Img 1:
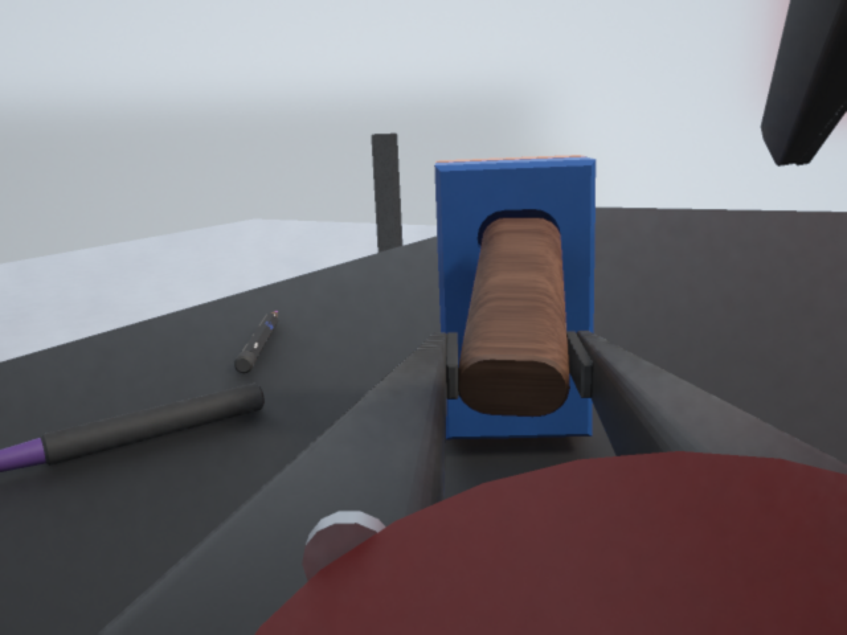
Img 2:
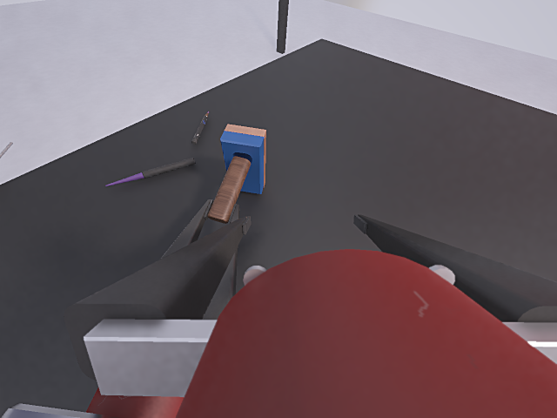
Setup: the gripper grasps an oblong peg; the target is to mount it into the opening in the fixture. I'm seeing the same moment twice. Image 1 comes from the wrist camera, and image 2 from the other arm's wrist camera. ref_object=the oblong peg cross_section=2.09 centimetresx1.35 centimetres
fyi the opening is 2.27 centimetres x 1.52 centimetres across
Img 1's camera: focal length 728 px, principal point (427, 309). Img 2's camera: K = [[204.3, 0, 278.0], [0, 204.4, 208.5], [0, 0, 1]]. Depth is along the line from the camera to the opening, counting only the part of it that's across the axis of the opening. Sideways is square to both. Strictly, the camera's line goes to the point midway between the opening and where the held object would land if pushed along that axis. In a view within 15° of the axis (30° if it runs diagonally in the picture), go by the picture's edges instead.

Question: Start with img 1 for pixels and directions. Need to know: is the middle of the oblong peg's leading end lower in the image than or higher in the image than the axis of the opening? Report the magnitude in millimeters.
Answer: 0 mm
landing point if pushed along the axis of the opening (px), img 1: (520, 238)
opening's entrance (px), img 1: (518, 237)
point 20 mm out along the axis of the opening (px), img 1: (525, 249)
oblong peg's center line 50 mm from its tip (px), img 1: (515, 330)

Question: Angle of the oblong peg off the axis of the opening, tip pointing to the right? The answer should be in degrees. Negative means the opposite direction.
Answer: 6
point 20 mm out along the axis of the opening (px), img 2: (237, 171)
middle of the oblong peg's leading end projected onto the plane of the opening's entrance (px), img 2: (242, 158)

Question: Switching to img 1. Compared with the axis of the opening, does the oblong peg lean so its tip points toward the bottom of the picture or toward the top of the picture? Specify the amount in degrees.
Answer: up, 13 deg
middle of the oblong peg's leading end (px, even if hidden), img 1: (521, 240)
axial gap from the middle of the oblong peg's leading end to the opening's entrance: 3 mm
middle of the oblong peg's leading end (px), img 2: (242, 160)
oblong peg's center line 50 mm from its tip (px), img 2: (225, 200)

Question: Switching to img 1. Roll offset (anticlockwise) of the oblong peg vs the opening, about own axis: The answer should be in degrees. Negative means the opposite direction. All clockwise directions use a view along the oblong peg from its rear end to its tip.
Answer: -1
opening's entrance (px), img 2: (242, 158)
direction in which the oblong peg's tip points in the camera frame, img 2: [0.27, -0.89, 0.36]
